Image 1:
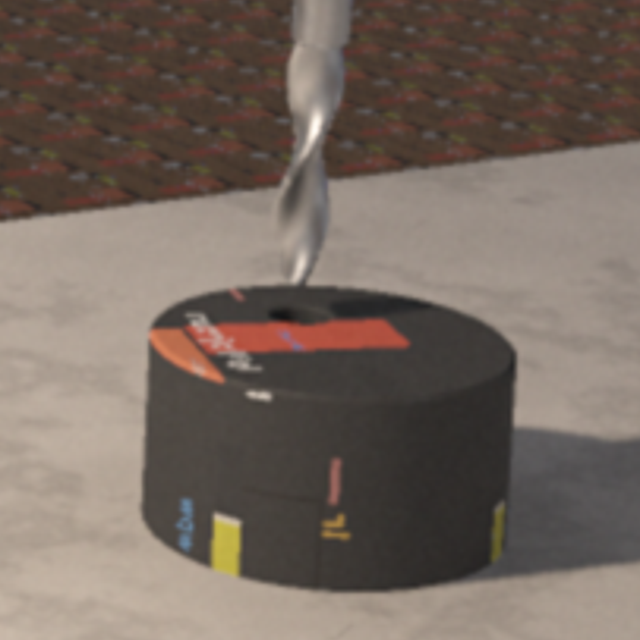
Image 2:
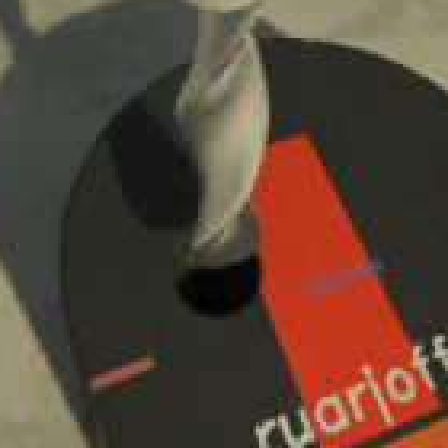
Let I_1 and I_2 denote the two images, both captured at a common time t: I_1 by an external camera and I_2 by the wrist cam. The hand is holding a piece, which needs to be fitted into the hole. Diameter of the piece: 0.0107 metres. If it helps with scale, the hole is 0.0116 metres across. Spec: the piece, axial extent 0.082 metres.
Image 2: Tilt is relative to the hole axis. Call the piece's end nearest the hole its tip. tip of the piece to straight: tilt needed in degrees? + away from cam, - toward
+3°
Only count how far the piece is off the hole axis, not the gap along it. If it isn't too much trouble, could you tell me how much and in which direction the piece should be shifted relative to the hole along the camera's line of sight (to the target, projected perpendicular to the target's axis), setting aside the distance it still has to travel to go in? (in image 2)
2 mm away from the camera
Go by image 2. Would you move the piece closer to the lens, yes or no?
No
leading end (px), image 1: (294, 275)
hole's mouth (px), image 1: (300, 315)
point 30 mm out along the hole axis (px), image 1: (308, 160)
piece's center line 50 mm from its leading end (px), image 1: (321, 17)
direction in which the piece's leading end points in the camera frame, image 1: [-0.09, 0.99, 0.12]
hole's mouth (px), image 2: (216, 268)
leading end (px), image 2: (219, 247)
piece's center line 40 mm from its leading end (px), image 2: (221, 16)
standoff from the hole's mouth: 8 mm
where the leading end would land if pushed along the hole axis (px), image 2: (219, 280)
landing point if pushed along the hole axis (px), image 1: (292, 315)
